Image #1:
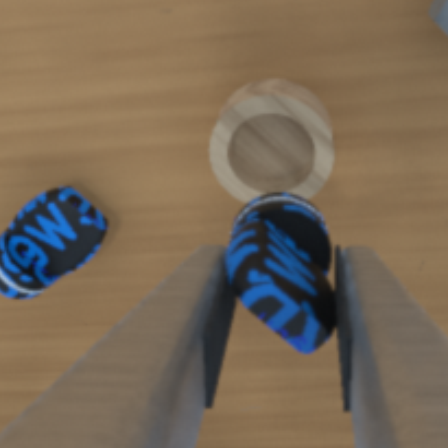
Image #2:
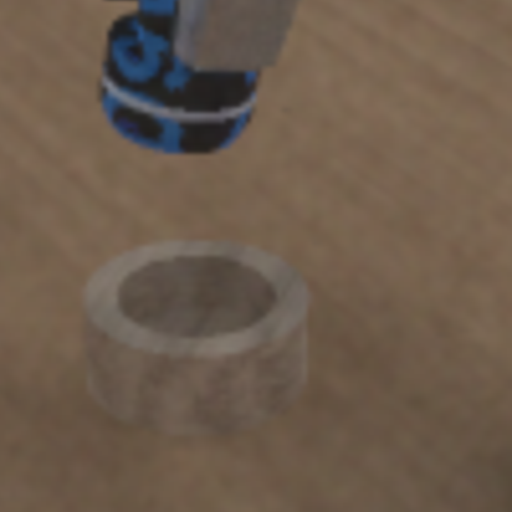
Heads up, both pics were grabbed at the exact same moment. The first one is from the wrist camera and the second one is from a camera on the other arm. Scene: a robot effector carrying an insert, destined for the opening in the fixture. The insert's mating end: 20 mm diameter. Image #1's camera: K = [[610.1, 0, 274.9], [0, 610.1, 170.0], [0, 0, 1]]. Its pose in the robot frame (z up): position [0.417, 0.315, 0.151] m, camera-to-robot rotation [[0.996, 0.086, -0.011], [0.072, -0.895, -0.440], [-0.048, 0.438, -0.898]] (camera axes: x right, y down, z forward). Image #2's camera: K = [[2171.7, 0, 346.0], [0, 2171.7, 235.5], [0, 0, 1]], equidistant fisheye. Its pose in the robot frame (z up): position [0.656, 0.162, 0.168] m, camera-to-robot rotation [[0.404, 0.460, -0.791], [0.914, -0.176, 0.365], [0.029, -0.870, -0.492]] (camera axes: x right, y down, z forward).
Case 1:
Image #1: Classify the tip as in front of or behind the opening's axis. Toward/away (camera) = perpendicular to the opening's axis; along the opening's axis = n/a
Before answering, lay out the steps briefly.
Image #1: tip at (278, 232), opening at (271, 154)
Image #2: tip at (172, 122), opening at (196, 295)
Let g be the gap along the axis, d the offset away from image #1's camera, and s the offset to the right in image #1
s ≈ 3.5 mm
In image #1 it looks 15.9 mm out along the axis: 0.42 g + 0.91 d - 0.02 s = 15.9
In image #2 it looks 22.4 mm out along the axis: 0.86 g - 0.17 d - 0.49 s = 22.4
Solving: g = 28.9 mm, d = 4.2 mm
Answer: Behind
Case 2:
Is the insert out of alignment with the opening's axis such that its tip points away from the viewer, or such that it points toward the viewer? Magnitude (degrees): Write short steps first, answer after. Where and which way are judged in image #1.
If it were straight, the insert would be seen about 32° from end-on
It's seen about 24° from end-on
Its tail end leans 32 - 24 = 8° toward the viewer, so its tip points away from the viewer
Answer: Away, 8°
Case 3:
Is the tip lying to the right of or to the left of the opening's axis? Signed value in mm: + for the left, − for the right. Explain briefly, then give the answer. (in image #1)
Tip at (278, 232), opening at (271, 154)
Gap along the axis ≈ 29.0 mm
Pushed straight in, it lands at (283, 171)
Its miss has a component of 13.9 px to the right
Scale that way ≈ 3.98 px/mm
Offset = 13.9 / 3.98 = 3.5 mm
Answer: -3.5
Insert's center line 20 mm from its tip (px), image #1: (282, 277)
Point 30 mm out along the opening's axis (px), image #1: (263, 215)
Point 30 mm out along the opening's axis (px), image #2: (195, 99)
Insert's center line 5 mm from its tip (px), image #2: (178, 88)
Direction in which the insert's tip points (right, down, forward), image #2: [-0.18, 0.86, 0.49]
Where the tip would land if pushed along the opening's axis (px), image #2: (174, 313)
